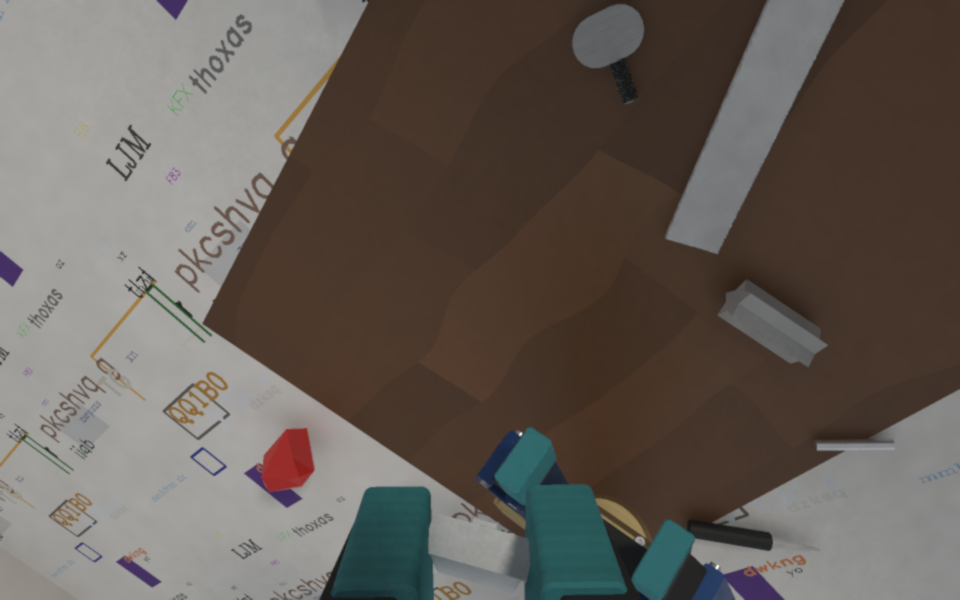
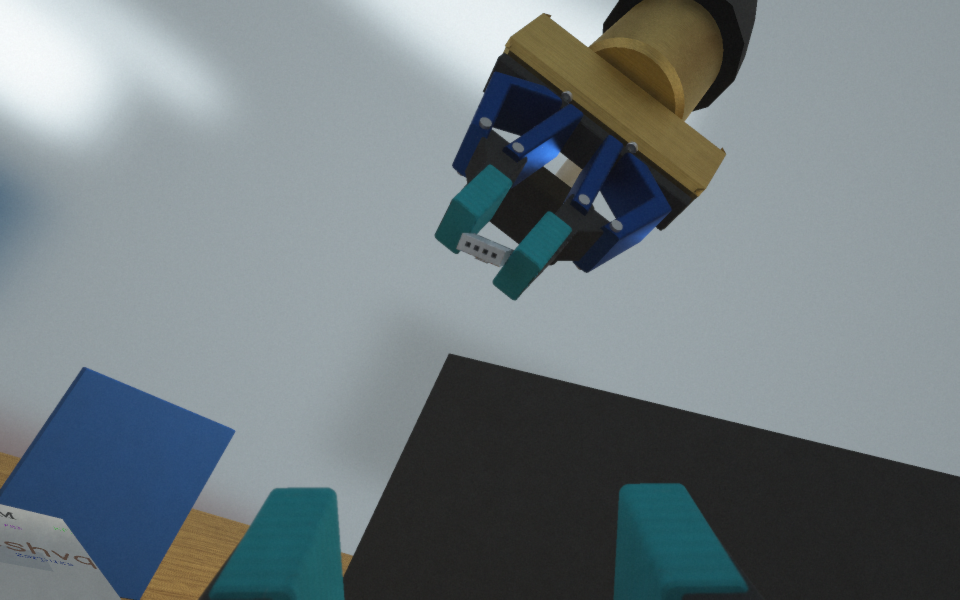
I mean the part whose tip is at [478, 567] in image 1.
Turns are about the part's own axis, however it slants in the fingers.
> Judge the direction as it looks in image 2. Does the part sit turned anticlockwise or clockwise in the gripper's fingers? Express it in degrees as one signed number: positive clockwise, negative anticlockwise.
-15
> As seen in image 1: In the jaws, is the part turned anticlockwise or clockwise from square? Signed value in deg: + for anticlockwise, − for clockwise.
-15
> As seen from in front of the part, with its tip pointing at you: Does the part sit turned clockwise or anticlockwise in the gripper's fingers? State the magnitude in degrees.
anticlockwise, 15°
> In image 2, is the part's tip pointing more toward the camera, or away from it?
toward
